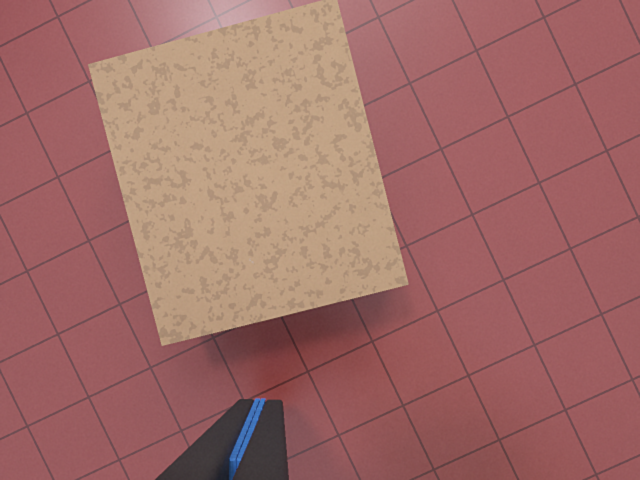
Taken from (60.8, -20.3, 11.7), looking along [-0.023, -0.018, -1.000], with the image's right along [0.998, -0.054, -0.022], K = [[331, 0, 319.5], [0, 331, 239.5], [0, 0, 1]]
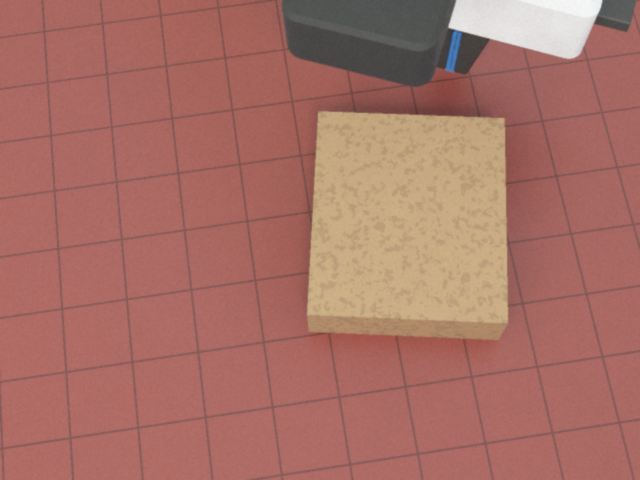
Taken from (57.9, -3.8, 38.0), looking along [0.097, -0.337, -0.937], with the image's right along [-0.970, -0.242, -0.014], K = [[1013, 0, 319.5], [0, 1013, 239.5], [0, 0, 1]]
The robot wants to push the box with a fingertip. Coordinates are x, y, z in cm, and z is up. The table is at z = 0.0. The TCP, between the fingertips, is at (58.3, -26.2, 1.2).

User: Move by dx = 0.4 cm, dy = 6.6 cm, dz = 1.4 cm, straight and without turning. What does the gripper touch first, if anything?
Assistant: The box
